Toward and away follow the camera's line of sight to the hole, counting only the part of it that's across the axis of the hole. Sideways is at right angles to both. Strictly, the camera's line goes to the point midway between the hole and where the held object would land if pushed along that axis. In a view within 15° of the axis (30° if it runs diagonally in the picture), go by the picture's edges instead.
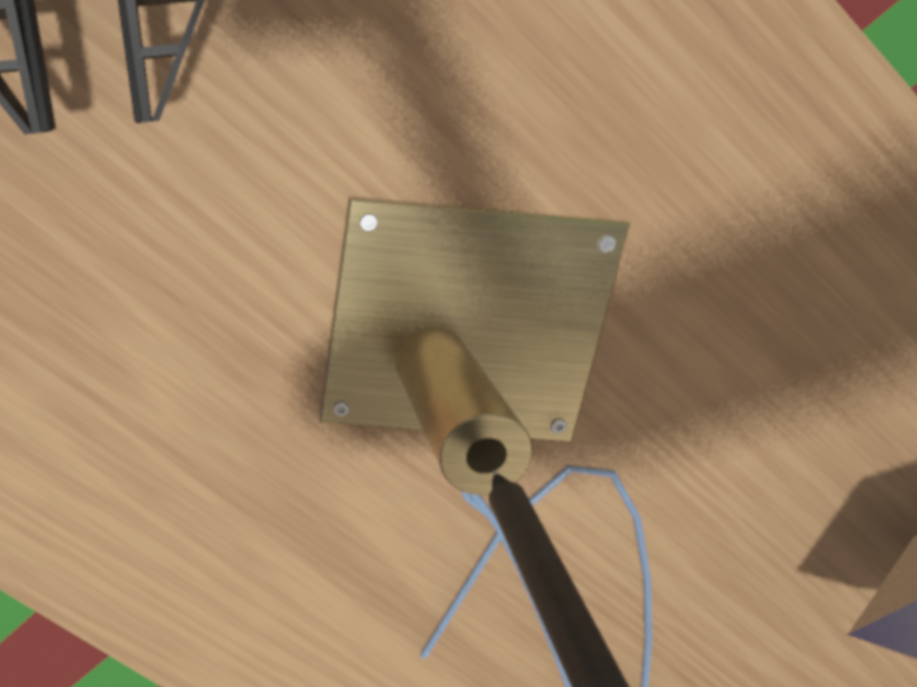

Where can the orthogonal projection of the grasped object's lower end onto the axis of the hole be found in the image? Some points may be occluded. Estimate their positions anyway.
(492, 466)
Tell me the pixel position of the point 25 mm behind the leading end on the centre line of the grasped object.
(530, 546)
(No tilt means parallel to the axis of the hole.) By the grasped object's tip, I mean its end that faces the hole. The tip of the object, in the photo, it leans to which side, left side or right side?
right
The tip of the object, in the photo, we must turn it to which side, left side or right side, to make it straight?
left
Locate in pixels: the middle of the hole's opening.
(486, 456)
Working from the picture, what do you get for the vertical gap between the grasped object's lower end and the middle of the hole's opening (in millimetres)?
4.3
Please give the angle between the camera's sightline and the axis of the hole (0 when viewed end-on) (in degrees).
33
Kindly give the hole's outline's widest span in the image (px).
42
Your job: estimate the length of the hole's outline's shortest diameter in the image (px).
35
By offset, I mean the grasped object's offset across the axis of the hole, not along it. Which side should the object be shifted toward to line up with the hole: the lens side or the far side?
the lens side
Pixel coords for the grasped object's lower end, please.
(494, 472)
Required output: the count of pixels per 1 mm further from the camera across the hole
4.1
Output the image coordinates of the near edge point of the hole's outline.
(477, 440)
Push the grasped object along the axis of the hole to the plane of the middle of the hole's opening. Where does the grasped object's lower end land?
(488, 461)
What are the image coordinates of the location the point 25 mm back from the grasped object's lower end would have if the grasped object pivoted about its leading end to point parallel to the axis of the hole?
(535, 544)
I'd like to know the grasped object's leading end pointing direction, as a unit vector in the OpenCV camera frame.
[0.02, -0.39, 0.92]
